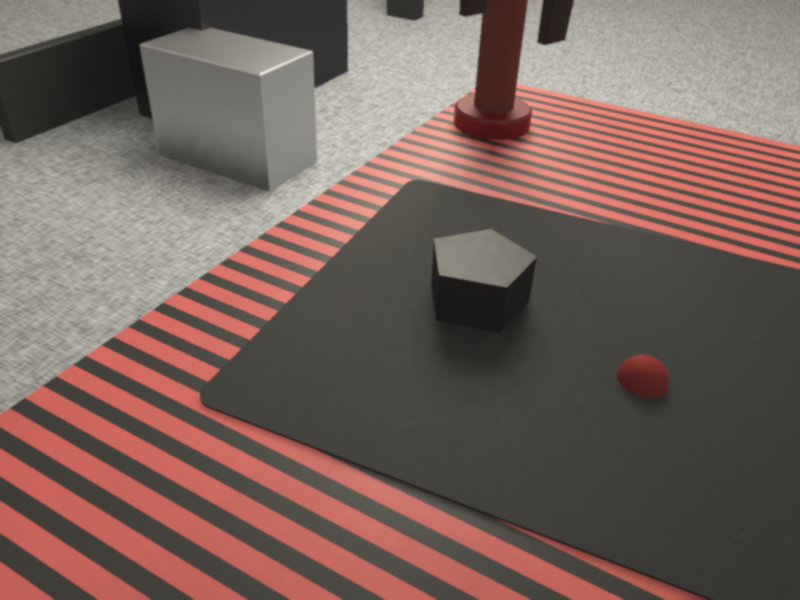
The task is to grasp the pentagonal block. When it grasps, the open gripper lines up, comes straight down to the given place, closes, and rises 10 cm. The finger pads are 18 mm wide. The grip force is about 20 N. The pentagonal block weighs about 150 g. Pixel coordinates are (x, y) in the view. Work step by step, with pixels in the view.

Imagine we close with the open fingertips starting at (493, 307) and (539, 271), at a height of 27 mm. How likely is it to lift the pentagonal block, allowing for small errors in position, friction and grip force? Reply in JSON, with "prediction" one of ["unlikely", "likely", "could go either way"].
Way in: clear.
The fingers overlap it by 14 mm from their tips.
Width at the pads: 54 mm
Once gripped, the pads press on it about 20° from head-on.
Weight: about 150 g
Center of mass: (478, 279), 31 mm horizontally from the middle of where it's gripped
The pads can hold that.
Answer: {"prediction": "likely"}
